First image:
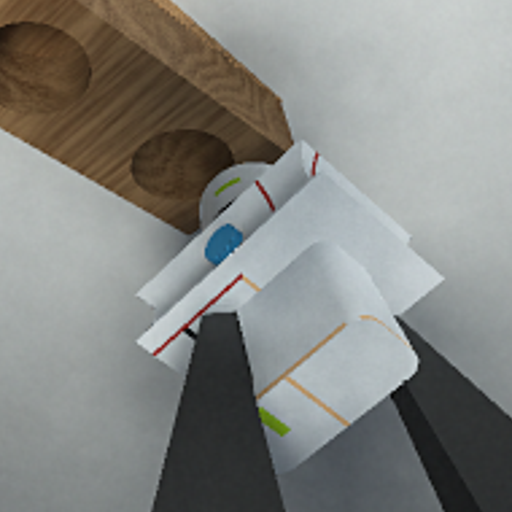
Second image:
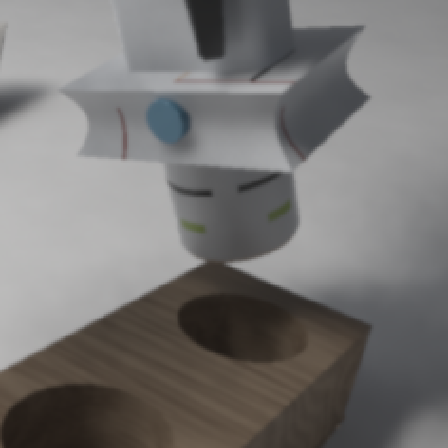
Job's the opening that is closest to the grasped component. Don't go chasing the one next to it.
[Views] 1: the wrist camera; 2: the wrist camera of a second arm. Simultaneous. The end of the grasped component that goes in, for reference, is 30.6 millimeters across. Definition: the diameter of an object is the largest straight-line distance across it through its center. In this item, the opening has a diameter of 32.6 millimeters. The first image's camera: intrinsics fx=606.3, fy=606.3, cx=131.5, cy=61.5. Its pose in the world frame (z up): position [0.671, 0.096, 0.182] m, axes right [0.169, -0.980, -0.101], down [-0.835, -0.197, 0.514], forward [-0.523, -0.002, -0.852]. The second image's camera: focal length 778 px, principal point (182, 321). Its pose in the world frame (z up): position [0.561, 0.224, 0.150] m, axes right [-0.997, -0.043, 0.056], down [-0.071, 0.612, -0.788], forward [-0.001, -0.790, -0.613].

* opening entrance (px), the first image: (182, 166)
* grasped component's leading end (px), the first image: (250, 207)
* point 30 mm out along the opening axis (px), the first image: (191, 247)
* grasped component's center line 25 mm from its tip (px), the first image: (268, 258)
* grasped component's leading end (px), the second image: (240, 232)
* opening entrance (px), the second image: (242, 325)
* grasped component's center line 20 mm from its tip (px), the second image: (227, 160)
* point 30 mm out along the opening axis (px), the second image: (267, 212)
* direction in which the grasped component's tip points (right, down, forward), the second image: [0.20, 0.81, 0.55]
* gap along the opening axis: 16.5 mm
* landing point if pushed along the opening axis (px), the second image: (228, 289)
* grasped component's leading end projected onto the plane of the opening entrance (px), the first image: (241, 165)
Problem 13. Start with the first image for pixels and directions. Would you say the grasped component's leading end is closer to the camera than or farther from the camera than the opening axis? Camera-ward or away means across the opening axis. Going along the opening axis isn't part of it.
farther
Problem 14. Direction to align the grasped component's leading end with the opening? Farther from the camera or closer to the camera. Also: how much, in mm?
3.6 mm closer
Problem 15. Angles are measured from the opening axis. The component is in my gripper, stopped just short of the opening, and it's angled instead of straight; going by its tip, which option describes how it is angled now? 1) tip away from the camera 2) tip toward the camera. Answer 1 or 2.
1
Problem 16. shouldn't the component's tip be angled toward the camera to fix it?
yes
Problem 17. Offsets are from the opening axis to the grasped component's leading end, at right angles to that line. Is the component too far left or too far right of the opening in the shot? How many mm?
Right, 18.3 mm
